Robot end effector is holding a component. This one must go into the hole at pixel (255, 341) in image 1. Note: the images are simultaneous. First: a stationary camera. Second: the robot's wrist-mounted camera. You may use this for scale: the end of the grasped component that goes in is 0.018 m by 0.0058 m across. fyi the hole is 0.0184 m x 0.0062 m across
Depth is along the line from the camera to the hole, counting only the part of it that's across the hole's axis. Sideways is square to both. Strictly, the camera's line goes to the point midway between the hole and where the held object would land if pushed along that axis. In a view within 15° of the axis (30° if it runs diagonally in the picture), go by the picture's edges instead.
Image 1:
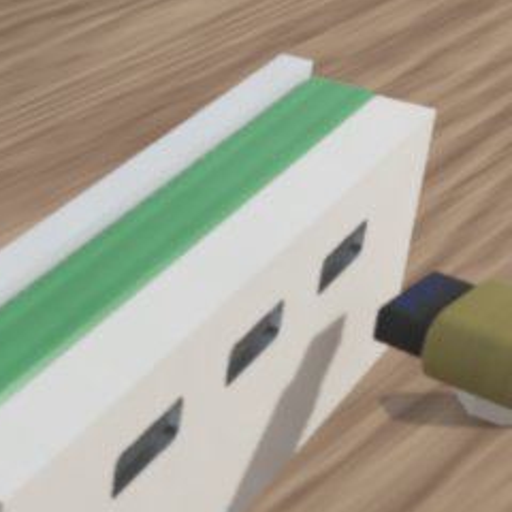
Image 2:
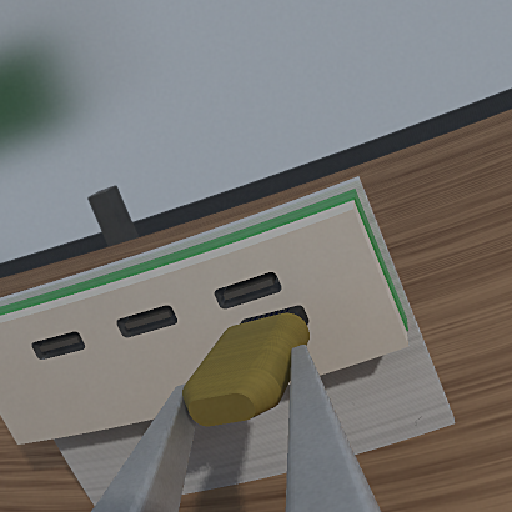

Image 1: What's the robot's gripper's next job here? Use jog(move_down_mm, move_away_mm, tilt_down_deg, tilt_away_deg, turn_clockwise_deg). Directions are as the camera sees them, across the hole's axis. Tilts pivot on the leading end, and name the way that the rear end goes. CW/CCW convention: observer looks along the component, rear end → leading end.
jog(11.1, -36.6, -4, 8, 0)
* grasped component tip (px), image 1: [403, 304]
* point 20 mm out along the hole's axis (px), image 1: [405, 391]
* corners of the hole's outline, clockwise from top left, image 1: [229, 349], [286, 294], [279, 335], [223, 391]
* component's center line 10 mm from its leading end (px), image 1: [468, 328]
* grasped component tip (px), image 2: [275, 321]
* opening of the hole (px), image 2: [146, 321]
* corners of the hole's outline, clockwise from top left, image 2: [114, 320], [170, 303], [179, 323], [123, 338]
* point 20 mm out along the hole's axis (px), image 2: [123, 352]
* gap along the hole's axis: 8.3 mm
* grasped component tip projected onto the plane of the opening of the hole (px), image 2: [278, 308]
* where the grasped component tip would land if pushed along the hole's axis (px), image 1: [349, 287]
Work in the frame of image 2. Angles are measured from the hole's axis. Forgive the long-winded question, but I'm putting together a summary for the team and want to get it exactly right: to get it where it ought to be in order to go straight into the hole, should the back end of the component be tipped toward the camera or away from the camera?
Toward
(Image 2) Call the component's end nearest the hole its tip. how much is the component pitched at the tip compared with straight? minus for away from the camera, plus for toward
+6.3°
